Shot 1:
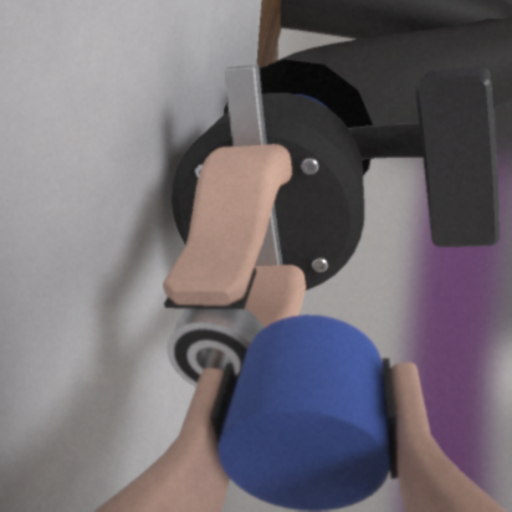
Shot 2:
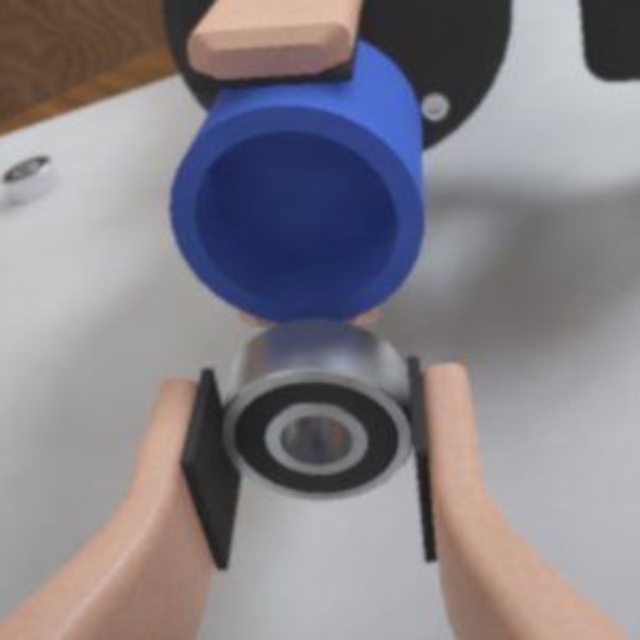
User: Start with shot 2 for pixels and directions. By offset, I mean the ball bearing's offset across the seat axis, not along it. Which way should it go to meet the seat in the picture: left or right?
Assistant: Left
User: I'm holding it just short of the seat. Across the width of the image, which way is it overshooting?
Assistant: To the right.
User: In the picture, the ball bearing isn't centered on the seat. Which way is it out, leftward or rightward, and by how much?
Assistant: Rightward, 6 mm
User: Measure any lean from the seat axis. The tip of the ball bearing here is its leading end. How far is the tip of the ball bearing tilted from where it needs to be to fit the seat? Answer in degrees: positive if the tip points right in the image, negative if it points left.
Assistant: -3°
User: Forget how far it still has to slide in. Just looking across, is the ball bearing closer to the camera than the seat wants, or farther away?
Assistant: farther away
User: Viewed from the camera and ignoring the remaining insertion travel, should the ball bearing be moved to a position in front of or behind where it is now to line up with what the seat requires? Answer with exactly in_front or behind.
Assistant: in_front
